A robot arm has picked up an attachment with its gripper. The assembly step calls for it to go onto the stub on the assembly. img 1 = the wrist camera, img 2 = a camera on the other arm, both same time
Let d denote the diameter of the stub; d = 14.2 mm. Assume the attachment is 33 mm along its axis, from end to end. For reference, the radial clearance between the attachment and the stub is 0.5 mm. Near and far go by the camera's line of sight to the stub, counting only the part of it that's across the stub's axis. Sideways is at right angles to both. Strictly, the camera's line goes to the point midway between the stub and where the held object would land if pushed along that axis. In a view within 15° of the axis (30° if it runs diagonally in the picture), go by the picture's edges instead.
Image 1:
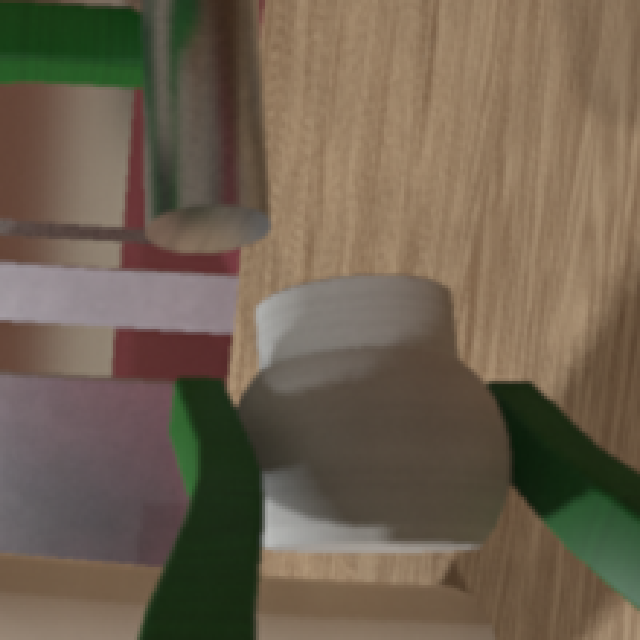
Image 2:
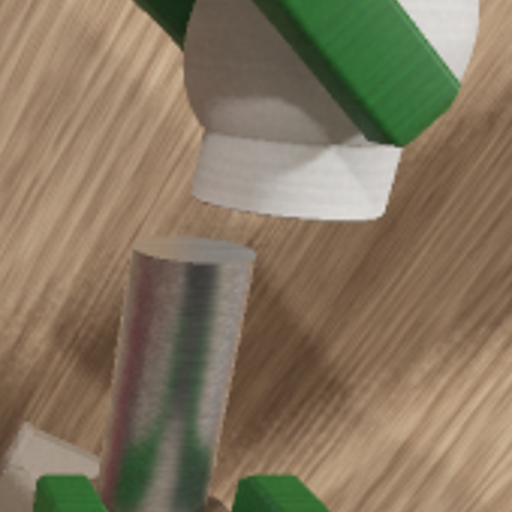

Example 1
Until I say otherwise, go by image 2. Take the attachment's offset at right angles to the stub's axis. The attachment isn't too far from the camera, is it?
Yes, it is.
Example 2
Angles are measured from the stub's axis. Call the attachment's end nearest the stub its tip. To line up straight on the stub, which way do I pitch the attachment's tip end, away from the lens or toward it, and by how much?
Away from the lens, 2°
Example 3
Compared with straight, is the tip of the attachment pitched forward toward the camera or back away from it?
The tip is pitched forward toward the camera.
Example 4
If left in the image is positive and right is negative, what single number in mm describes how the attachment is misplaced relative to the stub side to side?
-9.8 mm
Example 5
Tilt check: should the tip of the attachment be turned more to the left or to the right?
right
